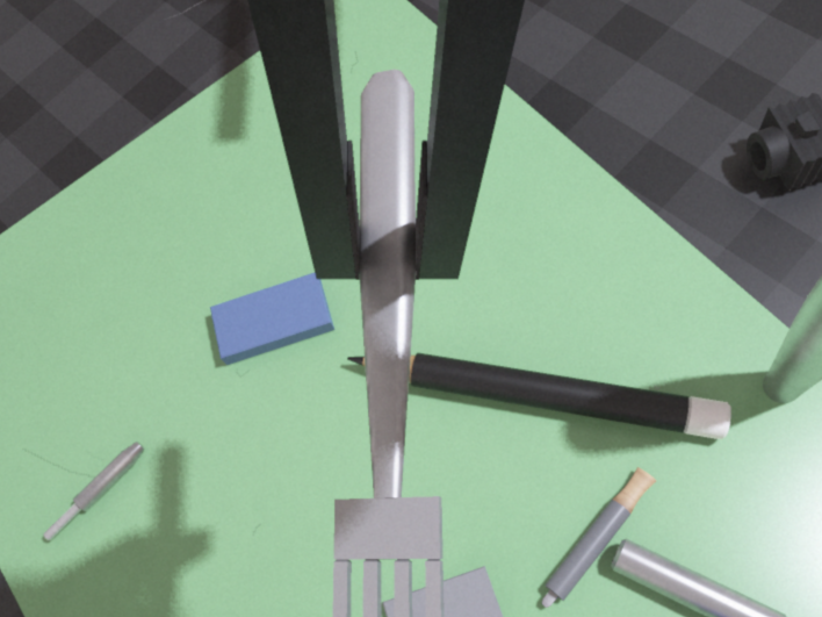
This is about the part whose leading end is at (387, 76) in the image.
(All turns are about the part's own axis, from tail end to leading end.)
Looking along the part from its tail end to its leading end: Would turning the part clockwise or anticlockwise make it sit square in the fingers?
Clockwise
